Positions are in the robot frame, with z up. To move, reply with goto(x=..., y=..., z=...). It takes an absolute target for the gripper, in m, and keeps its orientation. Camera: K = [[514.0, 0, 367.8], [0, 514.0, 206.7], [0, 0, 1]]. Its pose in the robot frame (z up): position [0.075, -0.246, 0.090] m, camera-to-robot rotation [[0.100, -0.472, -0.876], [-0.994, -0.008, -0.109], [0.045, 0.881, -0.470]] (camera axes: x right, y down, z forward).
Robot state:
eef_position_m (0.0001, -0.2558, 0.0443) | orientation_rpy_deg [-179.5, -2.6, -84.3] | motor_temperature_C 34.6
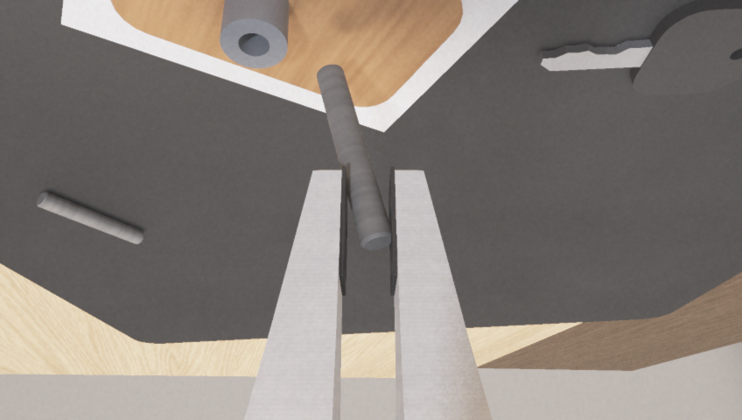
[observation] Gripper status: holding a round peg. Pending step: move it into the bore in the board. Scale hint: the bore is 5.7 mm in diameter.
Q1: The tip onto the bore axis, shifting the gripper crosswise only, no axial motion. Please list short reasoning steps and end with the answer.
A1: Now at (0.0001, -0.2558, 0.0443)
Move by (0.0059, 0.0140, 0.0000)
x: 0.0001 + 0.0059 = 0.0060
y: -0.2558 + 0.0140 = -0.2418
z: 0.0443 + 0.0000 = 0.0443
Answer: goto(x=0.0060, y=-0.2418, z=0.0443)
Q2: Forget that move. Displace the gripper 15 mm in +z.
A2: goto(x=0.0001, y=-0.2558, z=0.0593)
